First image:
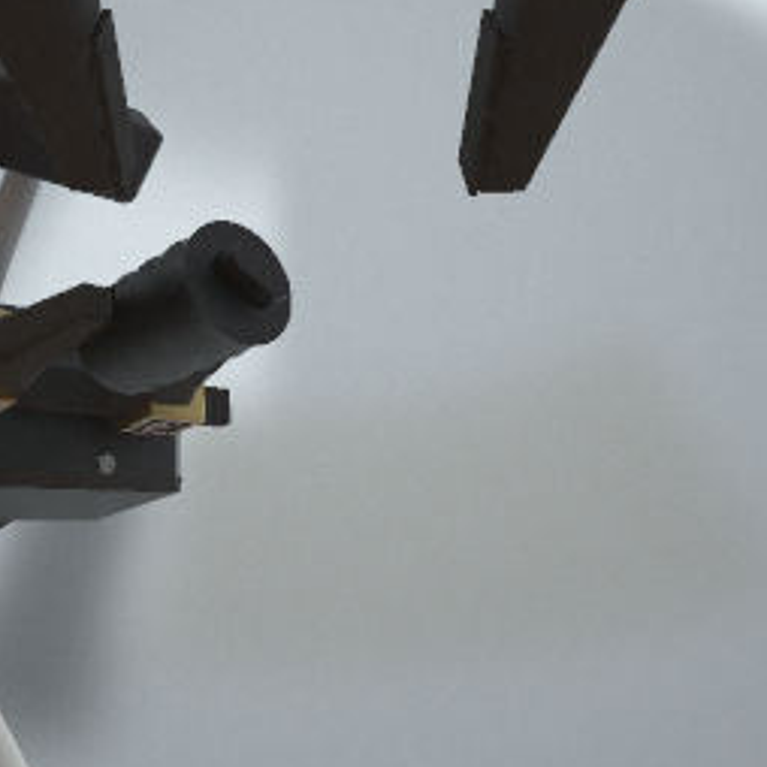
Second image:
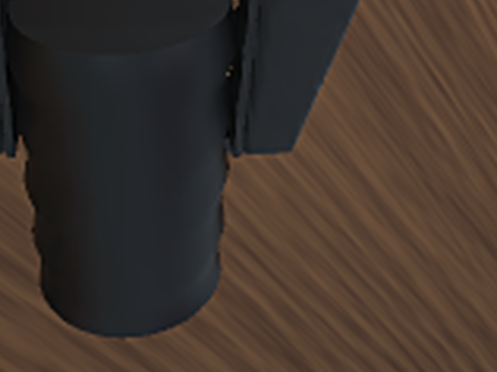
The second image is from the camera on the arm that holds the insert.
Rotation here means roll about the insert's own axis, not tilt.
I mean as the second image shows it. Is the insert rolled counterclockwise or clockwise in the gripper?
Counterclockwise
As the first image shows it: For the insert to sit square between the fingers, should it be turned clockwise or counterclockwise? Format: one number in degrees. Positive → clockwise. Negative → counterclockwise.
-26
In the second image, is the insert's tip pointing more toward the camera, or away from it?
Away
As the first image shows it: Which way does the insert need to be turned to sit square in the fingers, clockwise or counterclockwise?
Counterclockwise
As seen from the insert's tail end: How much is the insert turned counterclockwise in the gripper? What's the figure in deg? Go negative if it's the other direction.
+26
